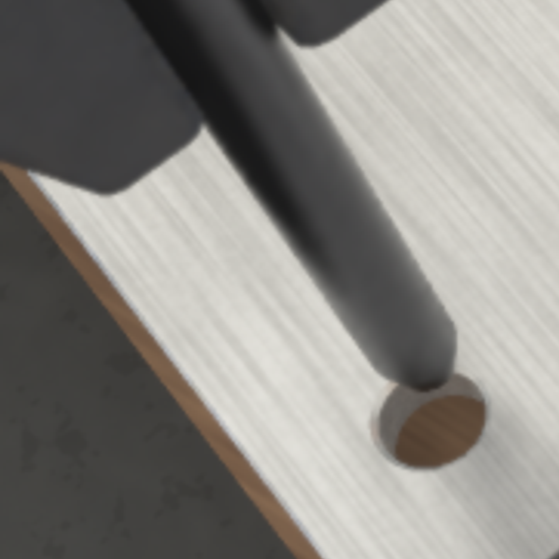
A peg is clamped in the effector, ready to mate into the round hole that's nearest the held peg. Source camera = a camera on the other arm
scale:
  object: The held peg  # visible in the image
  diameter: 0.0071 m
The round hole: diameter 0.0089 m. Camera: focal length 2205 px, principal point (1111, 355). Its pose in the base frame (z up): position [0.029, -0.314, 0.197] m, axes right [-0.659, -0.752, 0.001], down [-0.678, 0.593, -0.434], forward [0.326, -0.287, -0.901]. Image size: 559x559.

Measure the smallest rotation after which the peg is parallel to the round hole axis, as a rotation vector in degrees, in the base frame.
[0, 0, 0]
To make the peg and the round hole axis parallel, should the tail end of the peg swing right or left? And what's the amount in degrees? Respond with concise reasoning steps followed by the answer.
Tip at (427, 366)
30 mm back along its center line: (304, 177)
If it were straight, that would be at (304, 177)
The difference has a component of 0.0 px right
At about 14.63 px/mm, that's 0.0 / 14.63 = 0.0 mm
Its tail end leans asin(0.0 / 30) = 0° that way
So: 0°
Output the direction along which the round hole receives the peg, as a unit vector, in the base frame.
[0.00, 0.00, -1.00]
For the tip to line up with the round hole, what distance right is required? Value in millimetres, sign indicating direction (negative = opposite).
-0.6
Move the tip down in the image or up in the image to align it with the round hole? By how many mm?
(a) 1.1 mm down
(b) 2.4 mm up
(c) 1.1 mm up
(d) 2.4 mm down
d
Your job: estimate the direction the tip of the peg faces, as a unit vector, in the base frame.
[0.00, 0.00, -1.00]
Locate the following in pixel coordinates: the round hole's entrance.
(430, 415)
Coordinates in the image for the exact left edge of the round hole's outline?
(376, 415)
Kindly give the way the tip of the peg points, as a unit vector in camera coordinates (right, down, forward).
[0.00, 0.43, 0.90]
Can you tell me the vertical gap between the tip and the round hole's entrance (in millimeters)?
4.4
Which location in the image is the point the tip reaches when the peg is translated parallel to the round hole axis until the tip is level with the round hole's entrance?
(441, 388)
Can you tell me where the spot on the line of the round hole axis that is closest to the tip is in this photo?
(415, 393)
